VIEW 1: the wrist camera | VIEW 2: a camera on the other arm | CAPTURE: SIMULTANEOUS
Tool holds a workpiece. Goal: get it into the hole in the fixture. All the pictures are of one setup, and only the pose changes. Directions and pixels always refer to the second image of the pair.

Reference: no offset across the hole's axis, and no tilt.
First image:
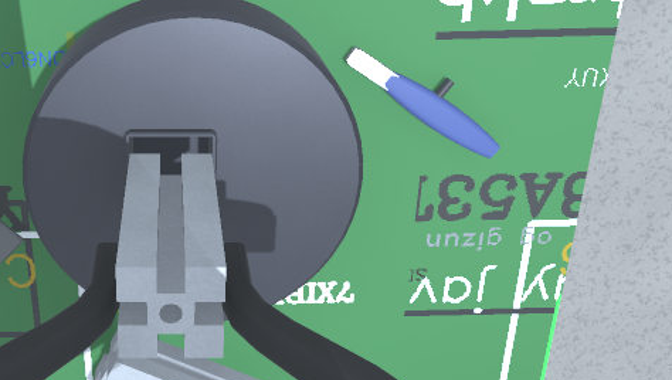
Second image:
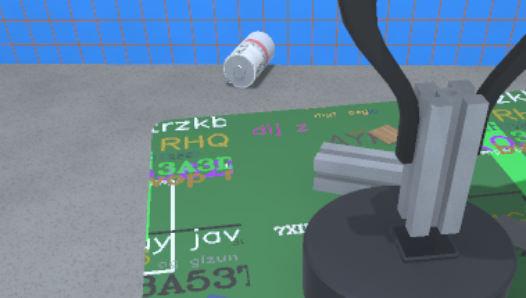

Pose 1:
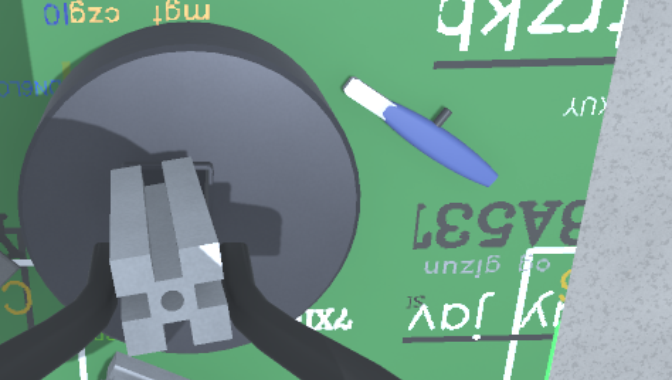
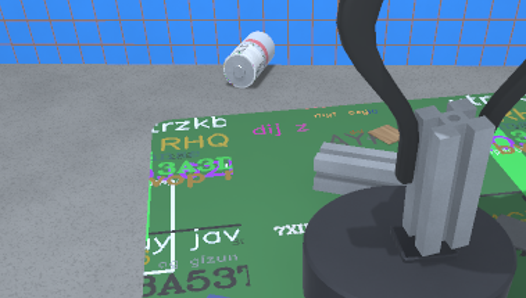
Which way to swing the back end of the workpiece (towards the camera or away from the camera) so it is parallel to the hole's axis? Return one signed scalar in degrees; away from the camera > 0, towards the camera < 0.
+6
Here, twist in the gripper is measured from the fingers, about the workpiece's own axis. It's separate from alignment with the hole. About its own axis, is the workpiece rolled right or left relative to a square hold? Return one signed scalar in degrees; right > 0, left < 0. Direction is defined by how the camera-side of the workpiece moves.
+9
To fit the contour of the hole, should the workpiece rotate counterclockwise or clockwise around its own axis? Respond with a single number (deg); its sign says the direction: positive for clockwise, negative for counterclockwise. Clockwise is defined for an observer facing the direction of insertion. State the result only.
+9
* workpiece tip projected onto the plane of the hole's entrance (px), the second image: (432, 245)

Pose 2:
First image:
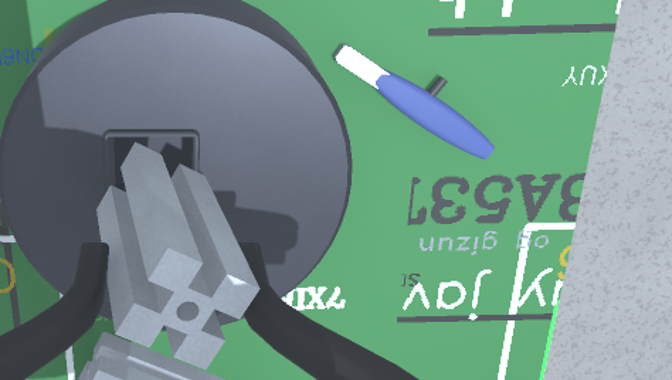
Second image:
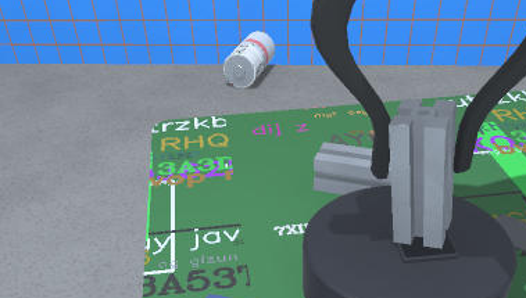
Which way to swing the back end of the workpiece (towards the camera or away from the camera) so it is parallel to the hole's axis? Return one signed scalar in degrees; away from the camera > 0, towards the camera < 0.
+4
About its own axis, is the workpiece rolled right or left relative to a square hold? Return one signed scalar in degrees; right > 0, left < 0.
-30
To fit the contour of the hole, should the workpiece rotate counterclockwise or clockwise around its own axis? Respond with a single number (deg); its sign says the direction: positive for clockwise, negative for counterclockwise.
-30
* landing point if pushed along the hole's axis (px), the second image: (422, 235)

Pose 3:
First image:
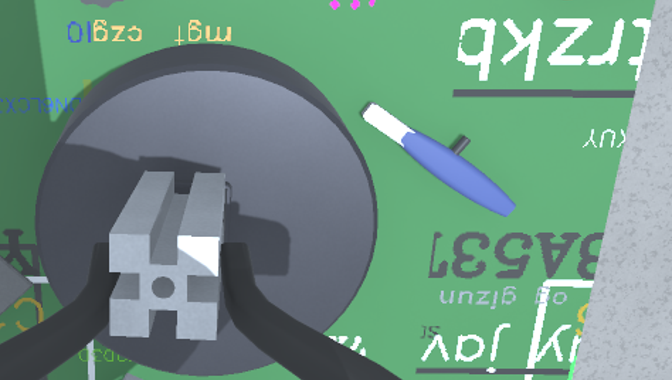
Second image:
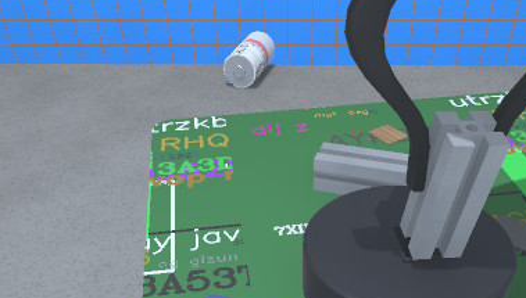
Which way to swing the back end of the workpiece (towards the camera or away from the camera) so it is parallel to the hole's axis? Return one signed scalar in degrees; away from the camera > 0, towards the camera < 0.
+6
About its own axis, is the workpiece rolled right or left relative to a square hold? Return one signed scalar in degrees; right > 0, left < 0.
0
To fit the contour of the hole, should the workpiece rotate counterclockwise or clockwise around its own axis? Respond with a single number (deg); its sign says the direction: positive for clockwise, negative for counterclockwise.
+1
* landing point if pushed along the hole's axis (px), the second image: (428, 248)

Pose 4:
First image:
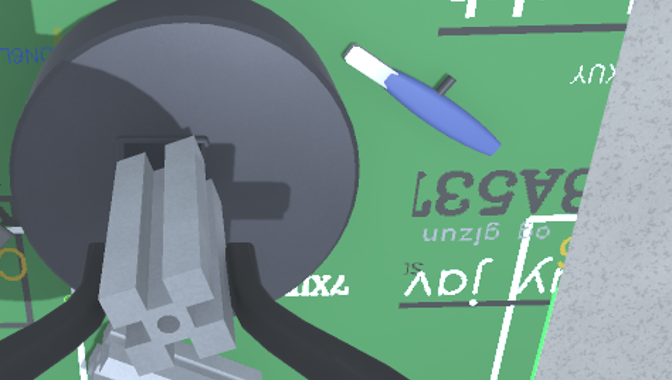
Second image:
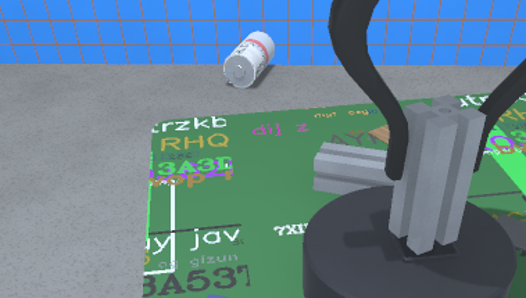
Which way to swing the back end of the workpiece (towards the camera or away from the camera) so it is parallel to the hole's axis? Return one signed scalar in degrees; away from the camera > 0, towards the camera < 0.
0
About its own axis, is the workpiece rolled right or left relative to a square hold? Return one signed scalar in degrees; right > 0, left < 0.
+21
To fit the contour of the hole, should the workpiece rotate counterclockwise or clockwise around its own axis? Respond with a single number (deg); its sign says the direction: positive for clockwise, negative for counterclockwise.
+21
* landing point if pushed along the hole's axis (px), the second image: (420, 243)

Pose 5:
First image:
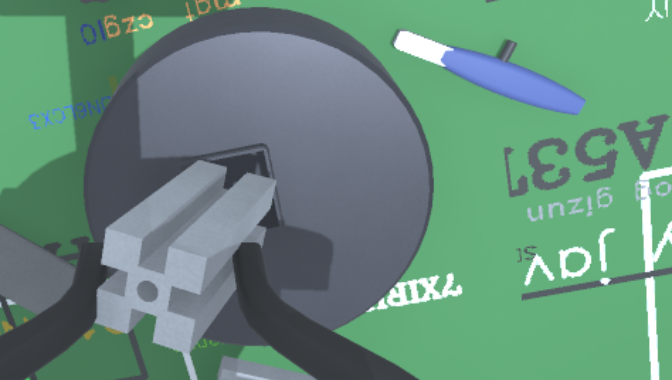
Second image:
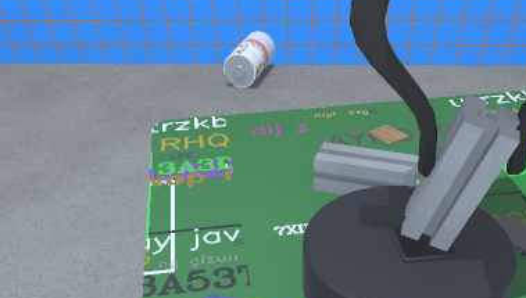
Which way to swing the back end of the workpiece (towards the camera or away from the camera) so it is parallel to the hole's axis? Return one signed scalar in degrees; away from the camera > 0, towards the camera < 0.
+3
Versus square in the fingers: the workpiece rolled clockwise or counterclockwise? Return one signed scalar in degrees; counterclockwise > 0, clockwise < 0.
-10
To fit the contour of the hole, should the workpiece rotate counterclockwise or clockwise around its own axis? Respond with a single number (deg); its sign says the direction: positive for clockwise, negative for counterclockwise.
-22
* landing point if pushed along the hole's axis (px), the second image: (423, 239)
